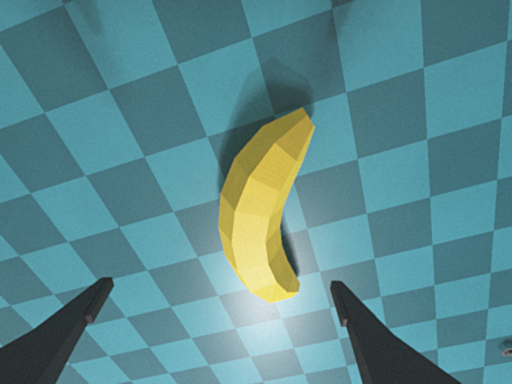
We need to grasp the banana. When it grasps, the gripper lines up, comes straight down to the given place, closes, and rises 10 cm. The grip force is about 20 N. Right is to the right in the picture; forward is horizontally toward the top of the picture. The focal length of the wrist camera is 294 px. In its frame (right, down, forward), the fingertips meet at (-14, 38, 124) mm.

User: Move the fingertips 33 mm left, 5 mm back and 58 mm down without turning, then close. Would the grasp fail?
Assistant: Yes

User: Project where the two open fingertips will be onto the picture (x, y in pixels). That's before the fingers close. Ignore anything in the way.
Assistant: (101, 216) and (252, 218)

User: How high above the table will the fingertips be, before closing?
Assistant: 6 mm

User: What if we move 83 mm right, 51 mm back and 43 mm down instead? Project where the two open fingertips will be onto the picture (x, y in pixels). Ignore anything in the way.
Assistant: (292, 290) and (435, 292)
